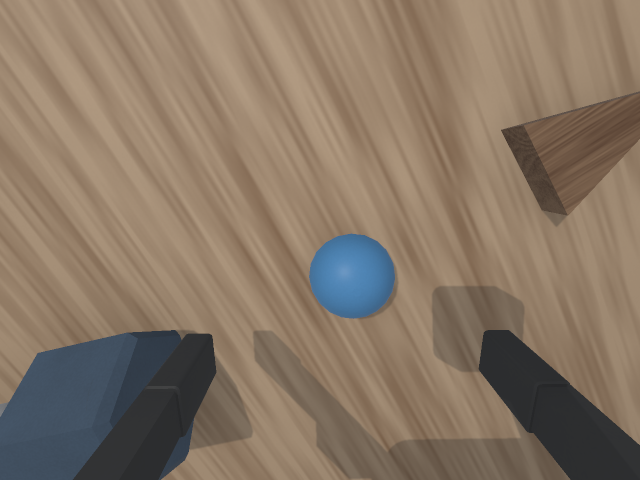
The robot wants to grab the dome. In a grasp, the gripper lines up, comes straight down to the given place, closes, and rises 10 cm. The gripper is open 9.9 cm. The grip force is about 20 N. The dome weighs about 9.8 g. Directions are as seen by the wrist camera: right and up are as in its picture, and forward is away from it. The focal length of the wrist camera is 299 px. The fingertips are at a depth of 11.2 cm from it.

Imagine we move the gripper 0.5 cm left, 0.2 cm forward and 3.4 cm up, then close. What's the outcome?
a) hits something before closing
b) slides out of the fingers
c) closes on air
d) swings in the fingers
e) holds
c

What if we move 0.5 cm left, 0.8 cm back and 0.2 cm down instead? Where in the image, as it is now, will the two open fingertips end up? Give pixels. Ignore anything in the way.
[192, 367] and [479, 363]

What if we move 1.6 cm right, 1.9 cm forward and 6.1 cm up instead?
[267, 197] and [494, 195]

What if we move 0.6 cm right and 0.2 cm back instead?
[230, 355] and [500, 352]

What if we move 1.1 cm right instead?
[243, 353] and [509, 350]

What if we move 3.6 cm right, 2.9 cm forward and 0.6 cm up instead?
[312, 316] and [523, 314]

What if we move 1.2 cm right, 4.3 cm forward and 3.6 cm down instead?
[267, 393] and [459, 390]
